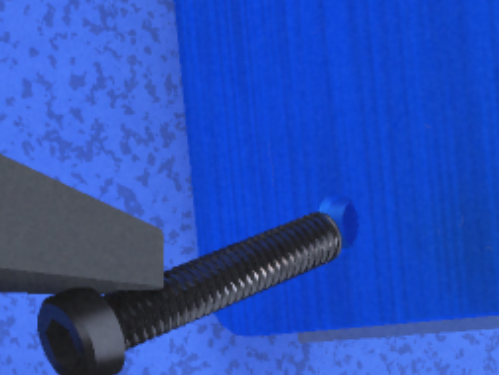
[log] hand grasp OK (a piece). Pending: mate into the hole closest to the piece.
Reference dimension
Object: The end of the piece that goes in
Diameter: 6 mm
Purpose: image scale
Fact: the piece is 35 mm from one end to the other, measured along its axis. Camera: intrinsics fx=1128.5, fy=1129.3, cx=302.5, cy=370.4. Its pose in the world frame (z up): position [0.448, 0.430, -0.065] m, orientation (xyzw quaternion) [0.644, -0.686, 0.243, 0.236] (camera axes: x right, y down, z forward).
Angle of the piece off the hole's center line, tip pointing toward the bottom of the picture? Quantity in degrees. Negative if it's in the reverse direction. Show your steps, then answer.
Tip at (324, 235)
30 mm back along its center line: (107, 325)
If it were straight, that would be at (89, 242)
The difference has a component of 83.8 px toward the bottom of the picture
At about 10.42 px/mm, that's 83.8 / 10.42 = 8.0 mm
Its back end leans asin(8.0 / 30) = 15° that way, so its tip points toward the top of the picture
So: -15
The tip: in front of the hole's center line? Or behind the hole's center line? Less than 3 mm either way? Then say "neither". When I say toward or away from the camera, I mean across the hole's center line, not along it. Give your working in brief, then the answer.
Tip at (324, 235), hole at (337, 224)
Gap along the axis ≈ 9.1 mm
Pushed straight in, it lands at (383, 234)
Its miss has a component of 45.8 px toward the viewer
Scale that way ≈ 5.65 px/mm
Offset = 45.8 / 5.65 = 8.1 mm
So: in front
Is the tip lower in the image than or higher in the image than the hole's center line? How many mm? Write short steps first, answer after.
Tip at (324, 235), hole at (337, 224)
Gap along the axis ≈ 9.1 mm
Pushed straight in, it lands at (383, 234)
Its miss has a component of 11.3 px toward the bottom of the picture
Scale that way ≈ 8.36 px/mm
Offset = 11.3 / 8.36 = 1.4 mm
So: 1.4 mm lower
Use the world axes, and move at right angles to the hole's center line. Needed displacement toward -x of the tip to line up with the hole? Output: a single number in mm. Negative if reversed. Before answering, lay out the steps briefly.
Move toward the bottom of the picture ≈ -1.3 mm, along [-0.99, -0.04, -0.11]
Move away from the viewer ≈ 8.1 mm, along [0.11, 0.00, -0.99]
x: -1.3 × -0.99 + 8.1 × 0.11 = 2.2 mm
So: -2.2
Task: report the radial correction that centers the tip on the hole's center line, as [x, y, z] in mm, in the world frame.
[2.2, 0.1, -7.9]
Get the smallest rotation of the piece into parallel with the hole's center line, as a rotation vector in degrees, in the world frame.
[0, 0, -16]
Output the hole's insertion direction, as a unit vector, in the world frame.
[0.04, -1.00, 0.00]
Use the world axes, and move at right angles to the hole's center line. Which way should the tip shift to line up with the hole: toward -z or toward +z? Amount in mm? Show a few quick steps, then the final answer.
Move toward the bottom of the picture ≈ -1.3 mm, along [-0.99, -0.04, -0.11]
Move away from the viewer ≈ 8.1 mm, along [0.11, 0.00, -0.99]
z: -1.3 × -0.11 + 8.1 × -0.99 = -7.9 mm
So: 7.9 mm -z
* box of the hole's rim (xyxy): [320, 198, 354, 249]
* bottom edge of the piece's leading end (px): (330, 260)
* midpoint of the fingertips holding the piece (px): (141, 338)
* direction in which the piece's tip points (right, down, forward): [0.71, -0.36, 0.60]
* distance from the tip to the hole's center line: 8.2 mm
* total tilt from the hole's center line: 16 degrees
